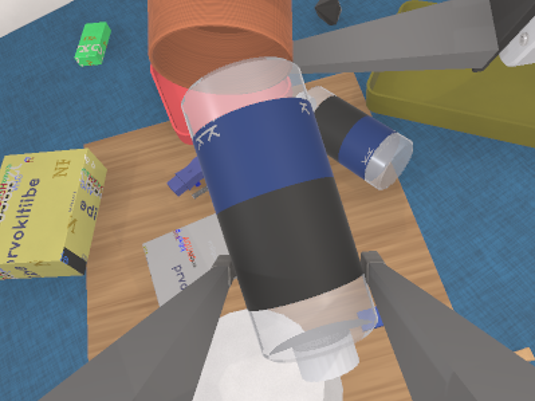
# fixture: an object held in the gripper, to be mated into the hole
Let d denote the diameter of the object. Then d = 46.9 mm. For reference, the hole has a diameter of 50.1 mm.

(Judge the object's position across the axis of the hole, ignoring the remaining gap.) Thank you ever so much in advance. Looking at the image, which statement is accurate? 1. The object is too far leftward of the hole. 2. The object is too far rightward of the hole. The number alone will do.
2

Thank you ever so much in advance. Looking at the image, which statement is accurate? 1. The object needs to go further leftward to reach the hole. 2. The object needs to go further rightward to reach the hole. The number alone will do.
1

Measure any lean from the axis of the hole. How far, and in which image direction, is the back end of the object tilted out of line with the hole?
17° to the right

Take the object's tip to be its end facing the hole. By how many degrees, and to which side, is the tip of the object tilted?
17° to the left

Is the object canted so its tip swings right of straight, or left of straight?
Left

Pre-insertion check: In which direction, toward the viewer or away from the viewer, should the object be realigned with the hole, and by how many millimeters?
Toward the viewer, 2.2 mm

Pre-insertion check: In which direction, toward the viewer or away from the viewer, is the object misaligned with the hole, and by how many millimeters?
Away from the viewer, 2.2 mm

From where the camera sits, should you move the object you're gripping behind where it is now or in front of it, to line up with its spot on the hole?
In front

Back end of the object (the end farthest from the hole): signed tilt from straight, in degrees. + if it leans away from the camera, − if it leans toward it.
2°

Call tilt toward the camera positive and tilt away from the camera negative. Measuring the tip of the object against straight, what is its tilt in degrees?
+2°
